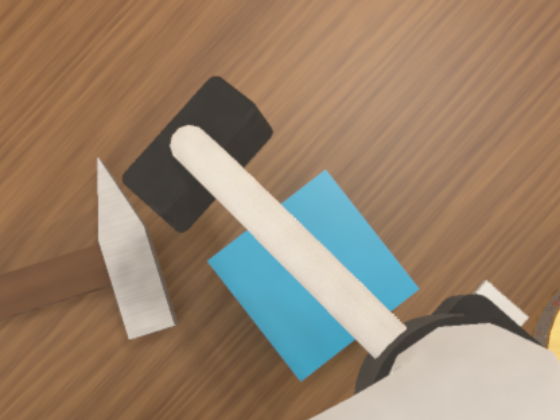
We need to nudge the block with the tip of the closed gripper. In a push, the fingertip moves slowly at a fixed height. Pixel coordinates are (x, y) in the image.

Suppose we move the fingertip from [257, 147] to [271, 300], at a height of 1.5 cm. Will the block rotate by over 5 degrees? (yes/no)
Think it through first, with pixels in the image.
In the image, it goes mostly down.
The center of mass is at [310, 277].
The push's line passes left of the center of mass.
Pushing down, left of the center of mass, turns it counterclockwise.
Answer: yes
